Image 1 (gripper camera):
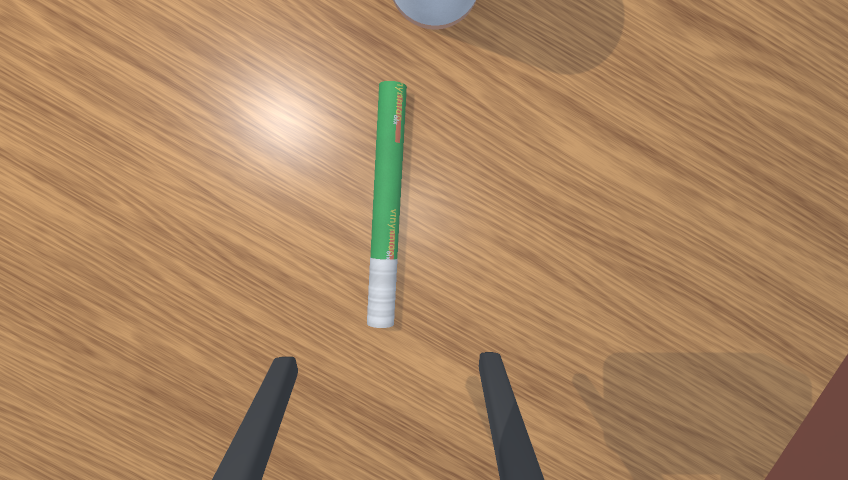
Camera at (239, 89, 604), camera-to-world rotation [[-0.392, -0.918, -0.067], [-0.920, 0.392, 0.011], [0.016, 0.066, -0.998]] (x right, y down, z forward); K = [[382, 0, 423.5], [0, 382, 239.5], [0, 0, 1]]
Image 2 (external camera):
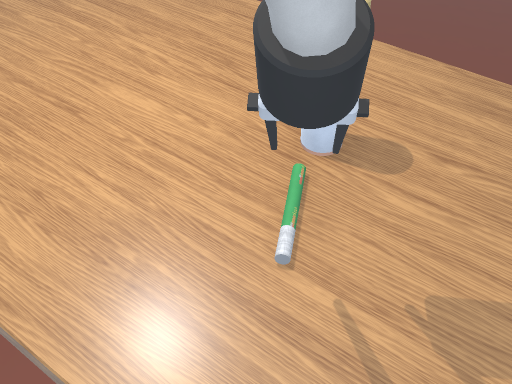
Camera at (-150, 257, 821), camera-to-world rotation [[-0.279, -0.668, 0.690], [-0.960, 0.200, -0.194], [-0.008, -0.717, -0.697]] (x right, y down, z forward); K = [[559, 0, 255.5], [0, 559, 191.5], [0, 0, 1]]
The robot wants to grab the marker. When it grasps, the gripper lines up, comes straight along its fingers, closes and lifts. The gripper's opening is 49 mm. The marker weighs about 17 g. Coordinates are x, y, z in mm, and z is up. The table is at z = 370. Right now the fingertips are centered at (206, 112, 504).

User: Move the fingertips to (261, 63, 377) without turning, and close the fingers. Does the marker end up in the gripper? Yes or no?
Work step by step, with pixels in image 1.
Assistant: Open fingertips: (401, 164) and (484, 162)
Their height above the table: 7 mm
Way in: a finger hits the marker at (394, 173).
Answer: No
